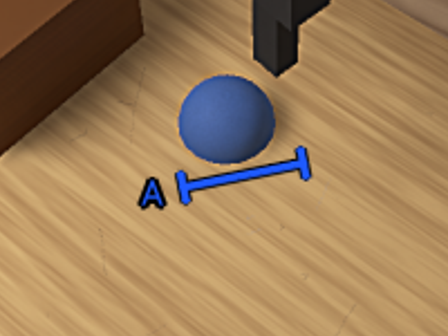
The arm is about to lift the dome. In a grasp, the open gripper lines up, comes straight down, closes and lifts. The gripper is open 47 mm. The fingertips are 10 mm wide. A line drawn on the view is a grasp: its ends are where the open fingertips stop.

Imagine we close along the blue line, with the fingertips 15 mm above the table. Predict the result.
The fingers miss it, and close on air.
